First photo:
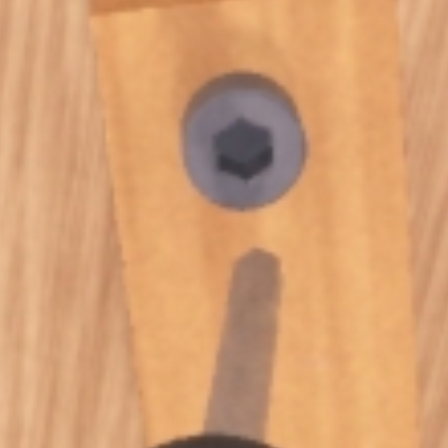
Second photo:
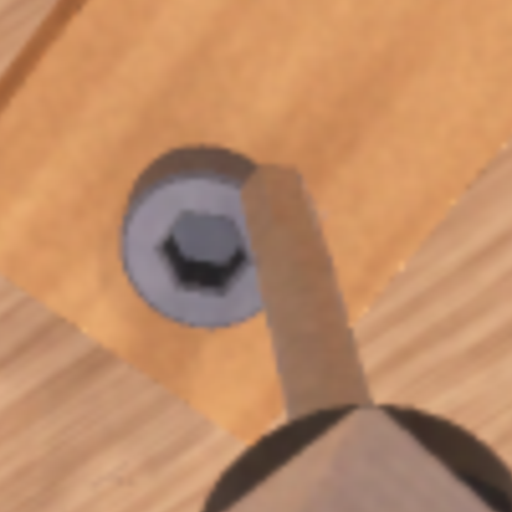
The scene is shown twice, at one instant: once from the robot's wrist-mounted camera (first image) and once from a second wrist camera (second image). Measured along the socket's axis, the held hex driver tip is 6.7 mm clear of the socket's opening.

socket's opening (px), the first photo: (244, 152)
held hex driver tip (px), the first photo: (258, 270)
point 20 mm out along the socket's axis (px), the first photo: (261, 233)
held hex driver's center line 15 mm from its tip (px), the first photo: (247, 348)
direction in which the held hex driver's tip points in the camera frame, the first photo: [0.12, -0.49, 0.86]
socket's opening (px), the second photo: (204, 253)
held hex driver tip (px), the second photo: (275, 193)
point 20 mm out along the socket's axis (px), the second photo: (185, 375)
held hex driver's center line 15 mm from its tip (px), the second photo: (302, 297)
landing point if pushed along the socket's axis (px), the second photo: (278, 159)
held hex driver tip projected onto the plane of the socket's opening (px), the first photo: (253, 242)

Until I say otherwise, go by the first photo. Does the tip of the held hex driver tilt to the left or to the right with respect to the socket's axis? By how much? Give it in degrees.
right, 7 degrees

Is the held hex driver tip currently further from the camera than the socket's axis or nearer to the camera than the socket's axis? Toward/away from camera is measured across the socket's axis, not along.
further

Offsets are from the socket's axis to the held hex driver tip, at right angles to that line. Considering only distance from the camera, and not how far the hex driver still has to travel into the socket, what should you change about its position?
Move it closer to the camera

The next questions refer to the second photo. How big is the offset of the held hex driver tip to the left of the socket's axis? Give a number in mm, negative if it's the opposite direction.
-4

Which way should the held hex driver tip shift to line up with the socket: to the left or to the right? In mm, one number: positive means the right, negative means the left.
-4
